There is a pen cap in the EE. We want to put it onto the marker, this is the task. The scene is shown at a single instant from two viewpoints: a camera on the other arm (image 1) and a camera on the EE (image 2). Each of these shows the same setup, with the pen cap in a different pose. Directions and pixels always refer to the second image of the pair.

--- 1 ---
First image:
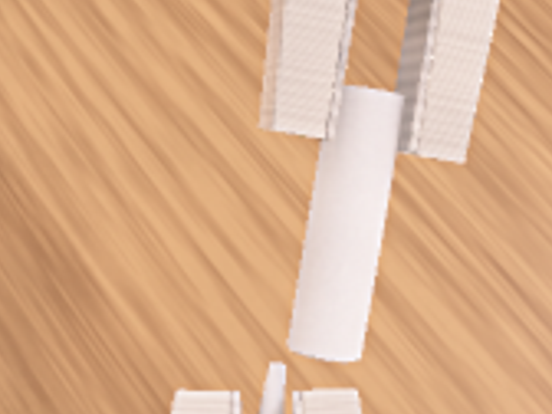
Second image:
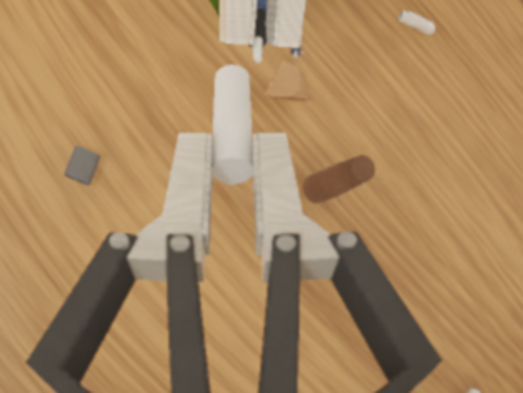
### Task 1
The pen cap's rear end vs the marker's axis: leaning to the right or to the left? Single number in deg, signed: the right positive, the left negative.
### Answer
0
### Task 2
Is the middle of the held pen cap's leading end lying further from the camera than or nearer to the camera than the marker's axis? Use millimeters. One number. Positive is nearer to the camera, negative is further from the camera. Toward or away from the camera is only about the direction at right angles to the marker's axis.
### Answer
-7
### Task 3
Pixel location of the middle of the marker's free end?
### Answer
[258, 59]
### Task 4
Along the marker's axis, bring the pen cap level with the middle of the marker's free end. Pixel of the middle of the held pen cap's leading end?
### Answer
[232, 74]

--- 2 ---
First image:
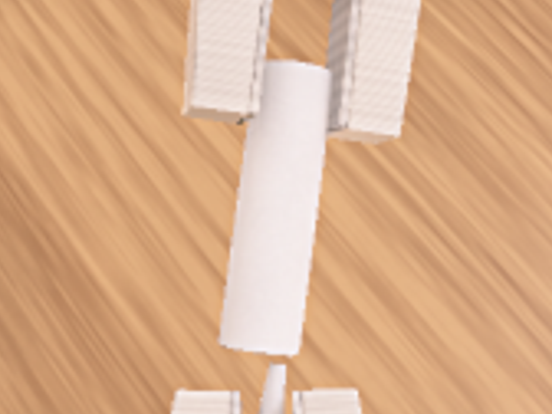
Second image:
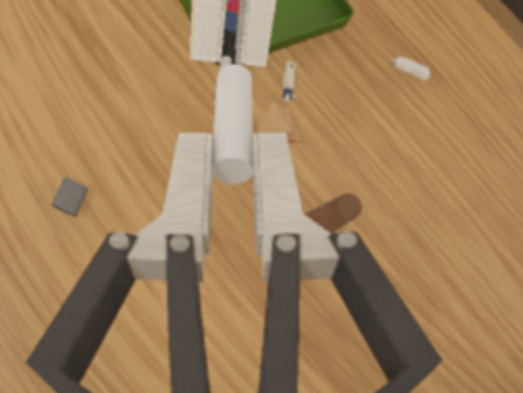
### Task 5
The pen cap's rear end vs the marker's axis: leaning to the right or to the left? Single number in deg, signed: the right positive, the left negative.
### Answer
0
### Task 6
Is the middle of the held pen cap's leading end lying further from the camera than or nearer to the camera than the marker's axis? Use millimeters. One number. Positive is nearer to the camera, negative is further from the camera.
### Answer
+1
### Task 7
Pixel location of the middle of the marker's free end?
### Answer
[224, 76]
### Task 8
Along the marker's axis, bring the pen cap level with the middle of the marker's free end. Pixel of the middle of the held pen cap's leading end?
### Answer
[234, 74]

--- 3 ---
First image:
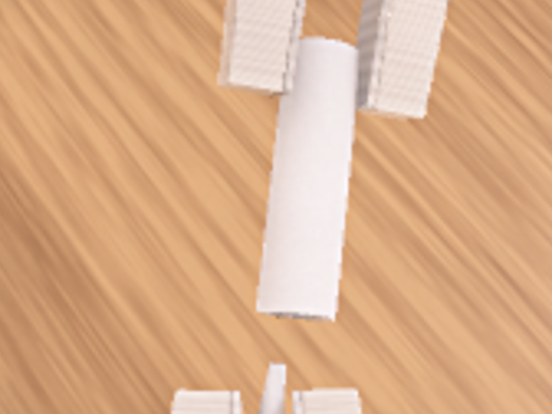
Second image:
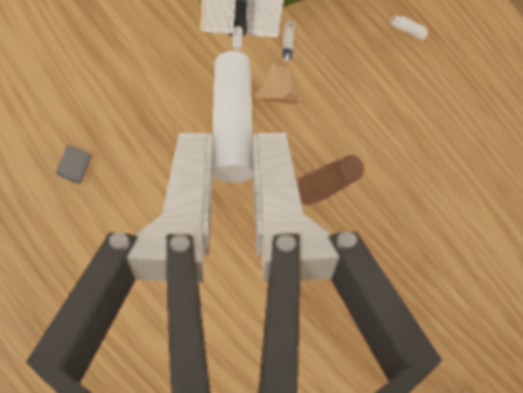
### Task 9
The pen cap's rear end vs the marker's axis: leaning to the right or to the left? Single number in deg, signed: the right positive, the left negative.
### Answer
0
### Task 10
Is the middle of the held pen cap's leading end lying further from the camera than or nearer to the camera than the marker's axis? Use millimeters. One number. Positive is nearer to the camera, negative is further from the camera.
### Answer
0
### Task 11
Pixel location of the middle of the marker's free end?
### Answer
[237, 48]
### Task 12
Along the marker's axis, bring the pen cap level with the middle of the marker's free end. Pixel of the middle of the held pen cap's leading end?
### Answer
[232, 48]

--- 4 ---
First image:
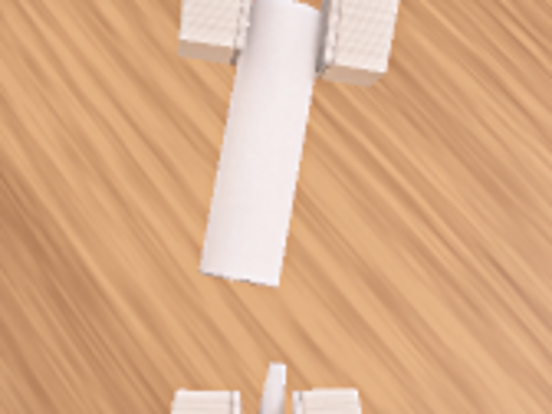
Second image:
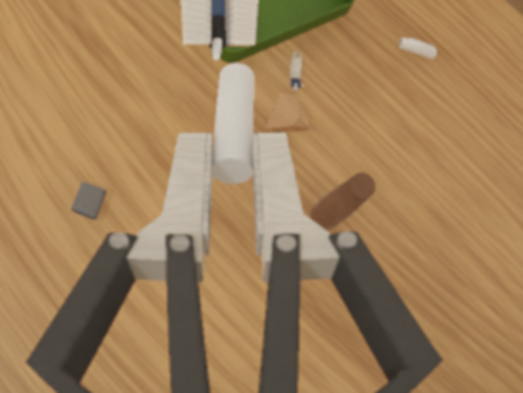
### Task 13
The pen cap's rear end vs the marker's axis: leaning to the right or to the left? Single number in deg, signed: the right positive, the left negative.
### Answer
-2
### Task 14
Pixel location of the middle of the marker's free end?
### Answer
[216, 57]
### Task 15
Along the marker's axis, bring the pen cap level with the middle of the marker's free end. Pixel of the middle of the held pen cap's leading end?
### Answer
[236, 57]
